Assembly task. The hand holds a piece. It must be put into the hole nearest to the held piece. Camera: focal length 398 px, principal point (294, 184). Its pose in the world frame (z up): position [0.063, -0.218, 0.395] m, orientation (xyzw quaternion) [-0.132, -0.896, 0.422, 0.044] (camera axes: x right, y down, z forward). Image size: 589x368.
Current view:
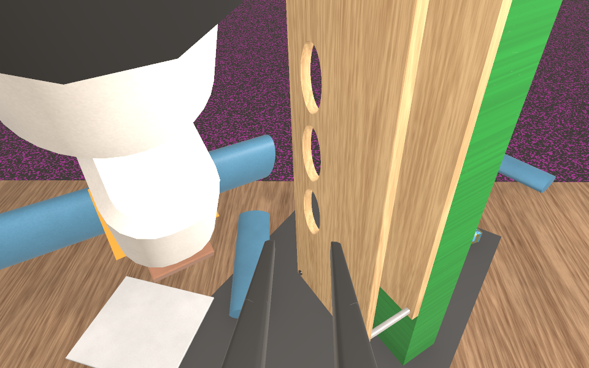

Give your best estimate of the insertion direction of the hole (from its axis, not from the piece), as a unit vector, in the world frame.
[-0.96, -0.28, 0.00]
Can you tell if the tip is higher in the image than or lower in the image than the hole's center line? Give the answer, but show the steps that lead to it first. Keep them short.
Tip at (265, 157), hole at (311, 154)
Gap along the axis ≈ 27.6 mm
Pushed straight in, it lands at (305, 141)
Its miss has a component of 14.4 px up in the image
Scale that way ≈ 1.68 px/mm
Offset = 14.4 / 1.68 = 8.6 mm
So: Higher
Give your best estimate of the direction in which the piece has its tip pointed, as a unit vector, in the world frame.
[-0.96, -0.27, -0.05]
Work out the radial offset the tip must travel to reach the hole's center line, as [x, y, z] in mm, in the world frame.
[-1.7, 5.9, -6.0]
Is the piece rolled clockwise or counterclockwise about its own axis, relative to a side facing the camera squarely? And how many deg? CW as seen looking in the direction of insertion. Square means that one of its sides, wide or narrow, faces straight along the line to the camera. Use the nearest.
Counterclockwise, 24°
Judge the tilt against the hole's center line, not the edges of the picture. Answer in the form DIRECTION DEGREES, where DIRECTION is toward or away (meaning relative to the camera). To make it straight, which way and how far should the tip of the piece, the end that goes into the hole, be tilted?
toward 2
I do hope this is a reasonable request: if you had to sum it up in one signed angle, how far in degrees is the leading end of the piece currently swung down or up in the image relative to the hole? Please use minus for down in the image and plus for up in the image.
-3°
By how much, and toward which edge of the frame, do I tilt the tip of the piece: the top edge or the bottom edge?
3° toward the top edge
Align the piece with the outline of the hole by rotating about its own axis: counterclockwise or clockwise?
Counterclockwise
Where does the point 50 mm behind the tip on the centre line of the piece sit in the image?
(179, 184)
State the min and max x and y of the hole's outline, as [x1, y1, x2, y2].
[302, 124, 320, 181]
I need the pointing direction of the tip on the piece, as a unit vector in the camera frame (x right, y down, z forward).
[0.85, -0.31, 0.42]
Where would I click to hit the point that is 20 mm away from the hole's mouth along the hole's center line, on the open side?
(282, 166)
